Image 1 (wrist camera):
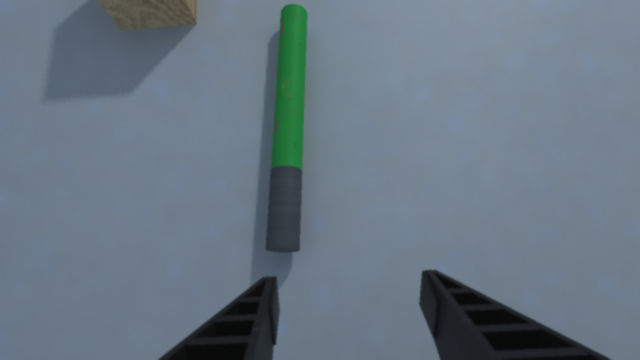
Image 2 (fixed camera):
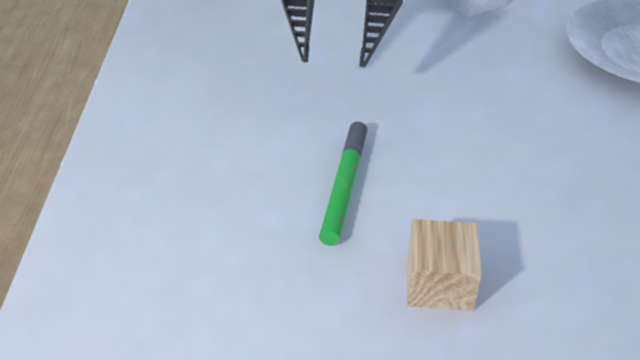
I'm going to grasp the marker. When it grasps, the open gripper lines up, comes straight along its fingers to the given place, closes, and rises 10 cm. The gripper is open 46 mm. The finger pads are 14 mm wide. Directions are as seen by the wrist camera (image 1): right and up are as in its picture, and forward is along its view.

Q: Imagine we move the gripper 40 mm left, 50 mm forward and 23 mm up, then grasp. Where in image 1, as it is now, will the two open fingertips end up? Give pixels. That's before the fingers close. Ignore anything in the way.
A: (204, 210) and (304, 206)

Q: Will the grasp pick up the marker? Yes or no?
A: No

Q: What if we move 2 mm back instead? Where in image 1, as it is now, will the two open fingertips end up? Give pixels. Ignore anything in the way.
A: (277, 295) and (421, 289)

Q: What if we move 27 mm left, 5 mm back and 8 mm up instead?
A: (190, 274) and (339, 267)

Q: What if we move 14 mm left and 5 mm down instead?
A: (235, 309) and (377, 303)

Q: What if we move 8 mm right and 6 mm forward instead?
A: (303, 288) and (438, 282)

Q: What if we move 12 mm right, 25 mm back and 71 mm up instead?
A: (316, 45) and (495, 40)

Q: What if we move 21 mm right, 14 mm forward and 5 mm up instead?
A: (340, 267) and (466, 262)

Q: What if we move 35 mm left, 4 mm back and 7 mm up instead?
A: (166, 273) and (313, 267)
